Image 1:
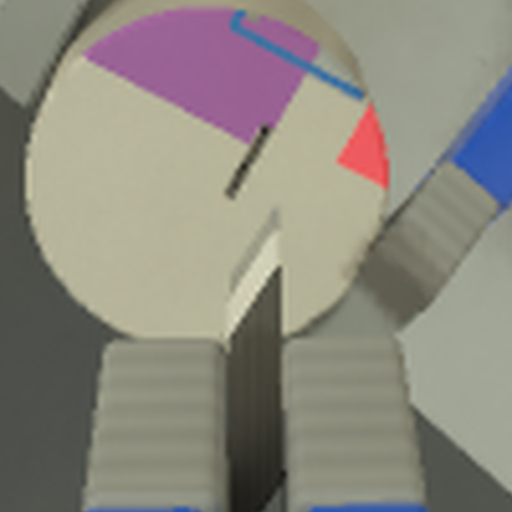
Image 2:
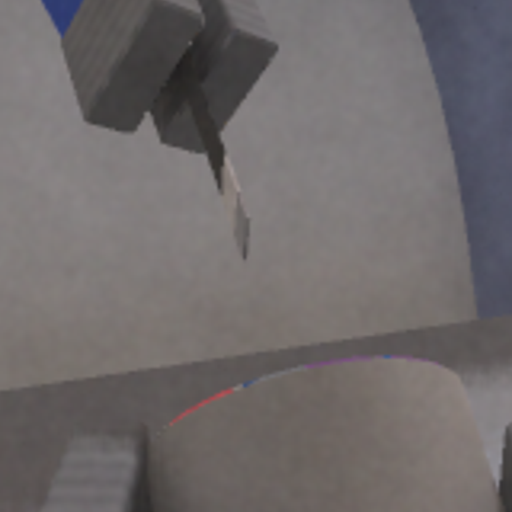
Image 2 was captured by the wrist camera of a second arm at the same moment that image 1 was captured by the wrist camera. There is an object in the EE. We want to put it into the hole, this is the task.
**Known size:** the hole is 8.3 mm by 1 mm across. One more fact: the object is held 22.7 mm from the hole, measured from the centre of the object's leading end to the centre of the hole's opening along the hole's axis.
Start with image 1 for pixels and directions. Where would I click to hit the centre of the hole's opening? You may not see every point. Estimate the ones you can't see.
[248, 163]
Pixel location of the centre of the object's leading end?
[254, 243]
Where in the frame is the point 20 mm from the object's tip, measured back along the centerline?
[254, 371]
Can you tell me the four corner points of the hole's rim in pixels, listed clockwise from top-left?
[264, 125], [273, 130], [233, 200], [224, 195]
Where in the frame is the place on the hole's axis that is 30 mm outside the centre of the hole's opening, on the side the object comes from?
[254, 275]
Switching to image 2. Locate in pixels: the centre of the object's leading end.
[246, 239]
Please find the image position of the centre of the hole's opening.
[291, 416]
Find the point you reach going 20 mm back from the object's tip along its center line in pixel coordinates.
[204, 121]
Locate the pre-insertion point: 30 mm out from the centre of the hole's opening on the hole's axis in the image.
[234, 189]
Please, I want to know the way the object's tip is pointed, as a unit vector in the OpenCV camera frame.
[0.31, 0.80, -0.51]
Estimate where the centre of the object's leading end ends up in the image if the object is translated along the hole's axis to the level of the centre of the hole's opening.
[290, 416]
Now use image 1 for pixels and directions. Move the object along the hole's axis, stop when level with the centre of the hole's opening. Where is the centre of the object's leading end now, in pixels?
[250, 163]
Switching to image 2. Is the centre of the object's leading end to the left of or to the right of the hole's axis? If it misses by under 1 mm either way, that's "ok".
ok
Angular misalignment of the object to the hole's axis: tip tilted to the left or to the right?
right
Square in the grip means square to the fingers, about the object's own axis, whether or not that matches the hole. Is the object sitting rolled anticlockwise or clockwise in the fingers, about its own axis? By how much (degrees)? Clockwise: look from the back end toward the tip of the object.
30 degrees clockwise
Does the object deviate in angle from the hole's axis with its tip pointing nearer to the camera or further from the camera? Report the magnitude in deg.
7 degrees nearer
